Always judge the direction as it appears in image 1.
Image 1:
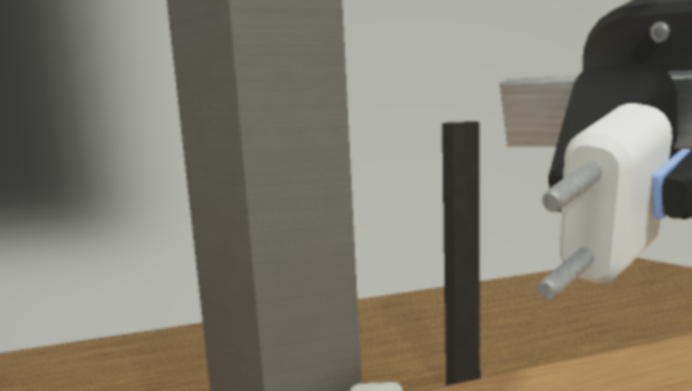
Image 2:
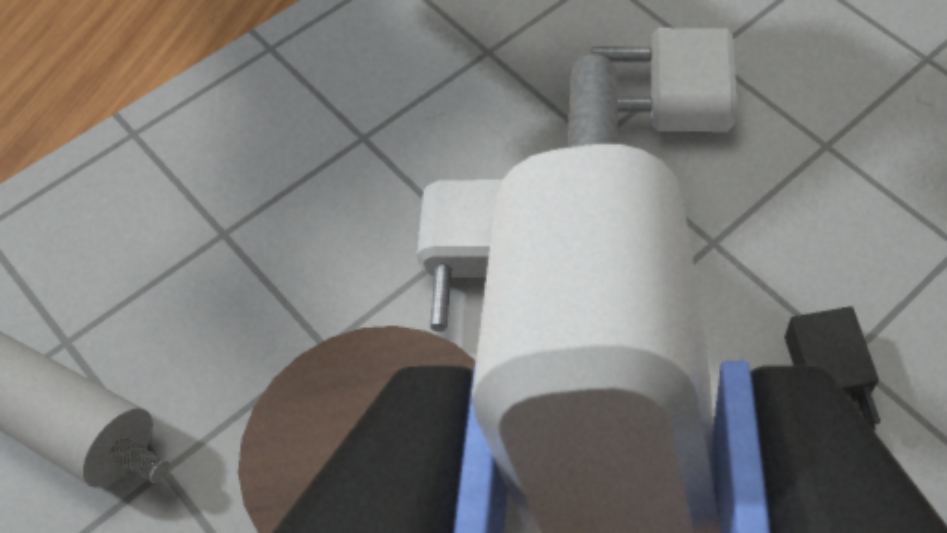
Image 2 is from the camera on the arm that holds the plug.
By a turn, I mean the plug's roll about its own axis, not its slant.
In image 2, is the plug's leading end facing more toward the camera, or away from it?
away
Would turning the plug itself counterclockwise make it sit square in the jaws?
yes
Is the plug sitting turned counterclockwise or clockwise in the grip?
clockwise
